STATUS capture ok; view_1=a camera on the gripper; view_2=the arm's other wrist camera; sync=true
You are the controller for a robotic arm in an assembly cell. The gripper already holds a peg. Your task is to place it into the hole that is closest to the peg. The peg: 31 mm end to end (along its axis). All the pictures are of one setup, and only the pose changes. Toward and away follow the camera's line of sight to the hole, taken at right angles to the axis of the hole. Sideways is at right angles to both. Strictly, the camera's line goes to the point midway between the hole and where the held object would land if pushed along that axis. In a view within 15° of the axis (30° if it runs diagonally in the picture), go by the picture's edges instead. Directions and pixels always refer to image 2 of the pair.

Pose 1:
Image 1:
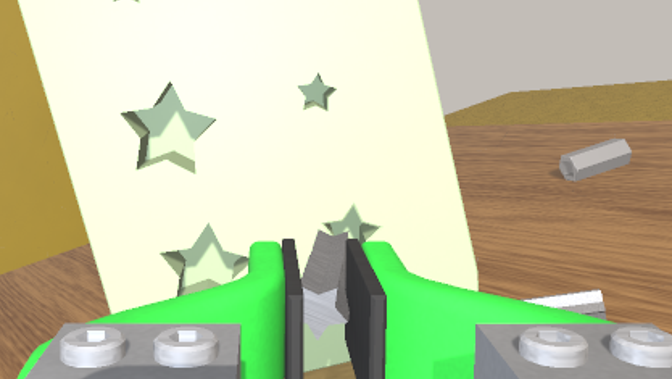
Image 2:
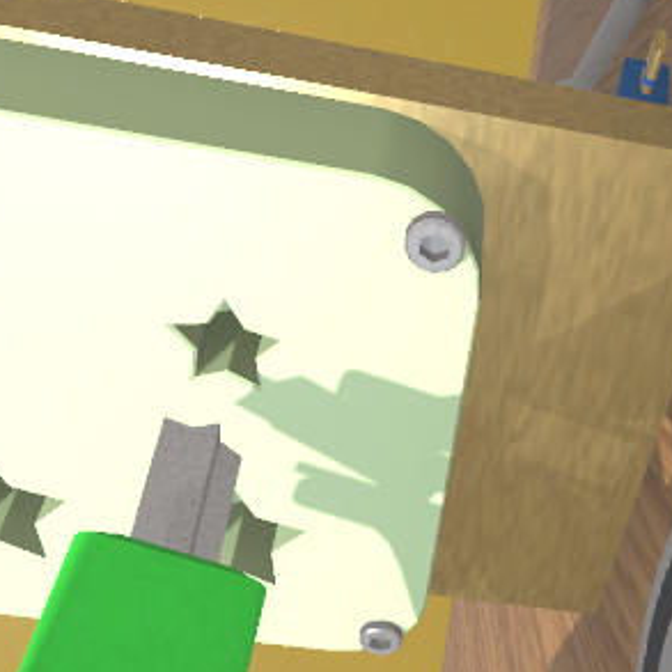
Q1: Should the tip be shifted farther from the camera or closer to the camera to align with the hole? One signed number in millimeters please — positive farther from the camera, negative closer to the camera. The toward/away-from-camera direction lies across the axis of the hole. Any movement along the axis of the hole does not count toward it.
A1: -4.5
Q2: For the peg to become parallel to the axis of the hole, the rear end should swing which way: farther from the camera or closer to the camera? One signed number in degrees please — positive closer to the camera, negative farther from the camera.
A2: +9
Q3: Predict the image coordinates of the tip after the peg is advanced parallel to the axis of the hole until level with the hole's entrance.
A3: (216, 378)

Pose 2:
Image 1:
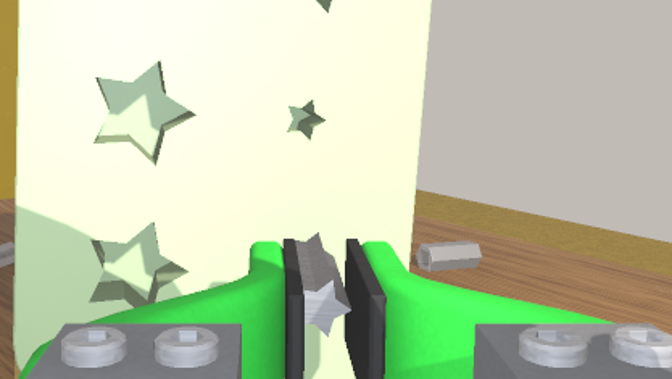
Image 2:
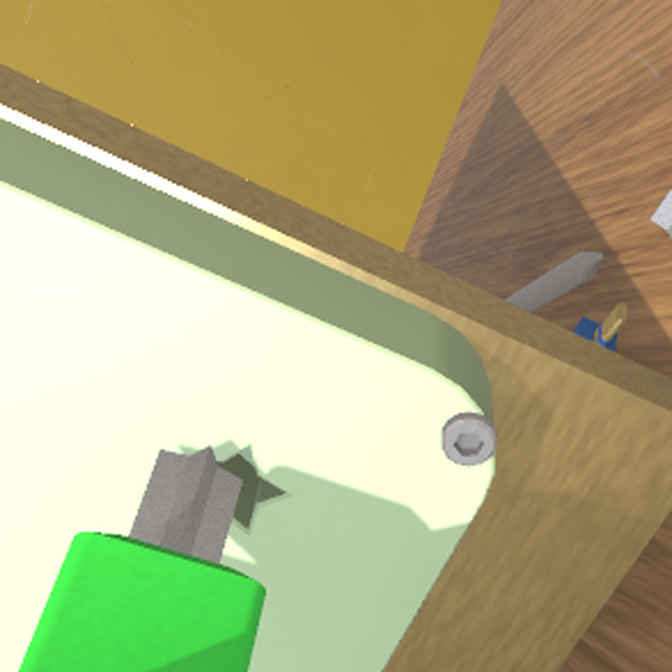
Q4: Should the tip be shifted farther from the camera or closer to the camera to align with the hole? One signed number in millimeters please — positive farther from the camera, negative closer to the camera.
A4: +2.3
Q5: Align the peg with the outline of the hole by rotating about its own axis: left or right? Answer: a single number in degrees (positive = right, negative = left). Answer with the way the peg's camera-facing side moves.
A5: -1
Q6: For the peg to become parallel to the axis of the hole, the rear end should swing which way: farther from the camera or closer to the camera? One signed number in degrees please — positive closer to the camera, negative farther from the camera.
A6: +11
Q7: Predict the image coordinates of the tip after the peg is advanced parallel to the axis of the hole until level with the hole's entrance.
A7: (201, 462)
